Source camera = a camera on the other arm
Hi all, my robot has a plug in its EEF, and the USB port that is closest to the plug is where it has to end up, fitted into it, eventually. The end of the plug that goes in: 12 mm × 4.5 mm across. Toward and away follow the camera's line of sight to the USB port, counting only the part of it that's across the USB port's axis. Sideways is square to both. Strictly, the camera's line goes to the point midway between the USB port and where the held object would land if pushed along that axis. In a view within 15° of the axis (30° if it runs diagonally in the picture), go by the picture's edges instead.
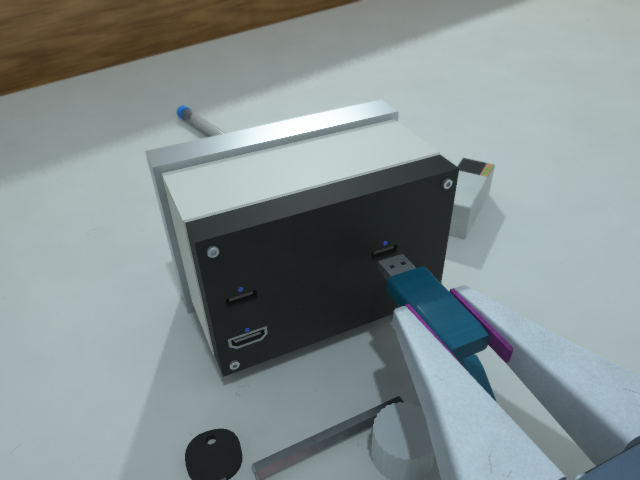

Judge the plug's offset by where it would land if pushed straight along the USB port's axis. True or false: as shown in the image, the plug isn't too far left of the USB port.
False
